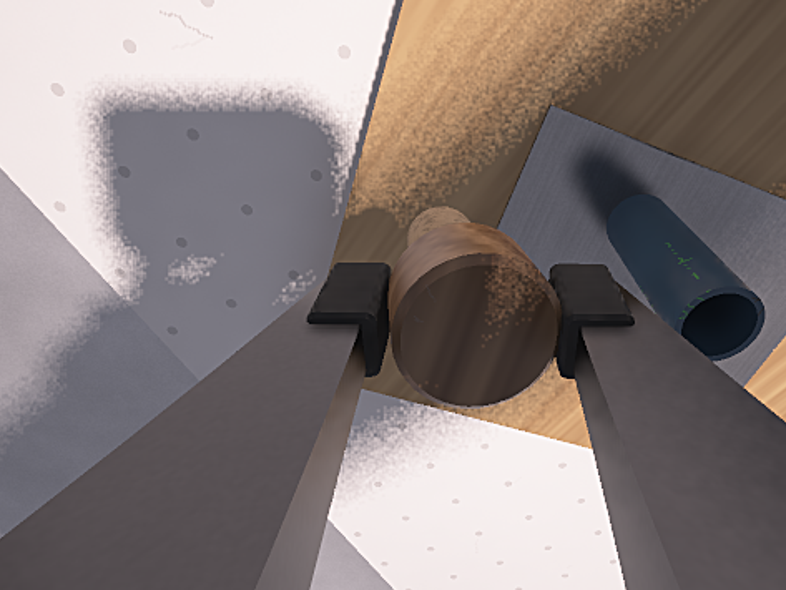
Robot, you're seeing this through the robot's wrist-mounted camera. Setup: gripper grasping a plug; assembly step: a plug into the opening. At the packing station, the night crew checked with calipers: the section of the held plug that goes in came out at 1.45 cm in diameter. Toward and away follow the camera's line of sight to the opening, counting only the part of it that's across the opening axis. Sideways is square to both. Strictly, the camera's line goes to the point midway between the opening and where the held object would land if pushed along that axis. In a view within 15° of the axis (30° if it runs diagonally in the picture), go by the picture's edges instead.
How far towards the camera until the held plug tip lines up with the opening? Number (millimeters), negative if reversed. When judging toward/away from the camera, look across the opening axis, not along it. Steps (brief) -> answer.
Tip at (440, 239), opening at (719, 325)
Gap along the axis ≈ 1.2 mm
Pushed straight in, it lands at (440, 237)
Its miss has a component of 196.5 px closer to the camera
Scale that way ≈ 4.46 px/mm
Offset = 196.5 / 4.46 = 44.1 mm
Answer: -44.1

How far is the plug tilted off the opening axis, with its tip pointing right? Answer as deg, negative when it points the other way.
-9

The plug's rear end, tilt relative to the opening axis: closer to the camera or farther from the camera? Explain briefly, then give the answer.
Tip at (440, 239)
30 mm back along its center line: (468, 309)
If it were straight, that would be at (439, 333)
The difference has a component of 7.5 px closer to the camera
At about 6.81 px/mm, that's 7.5 / 6.81 = 1.1 mm
Its rear end leans asin(1.1 / 30) = 2° that way, so its tip points farther from the camera
Answer: Closer
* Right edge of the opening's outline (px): (756, 310)
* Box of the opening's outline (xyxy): [681, 293, 757, 356]
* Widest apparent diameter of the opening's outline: 80 px
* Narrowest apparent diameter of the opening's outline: 57 px
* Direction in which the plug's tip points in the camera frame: [-0.15, -0.42, 0.90]
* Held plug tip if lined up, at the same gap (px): (721, 329)
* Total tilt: 10°
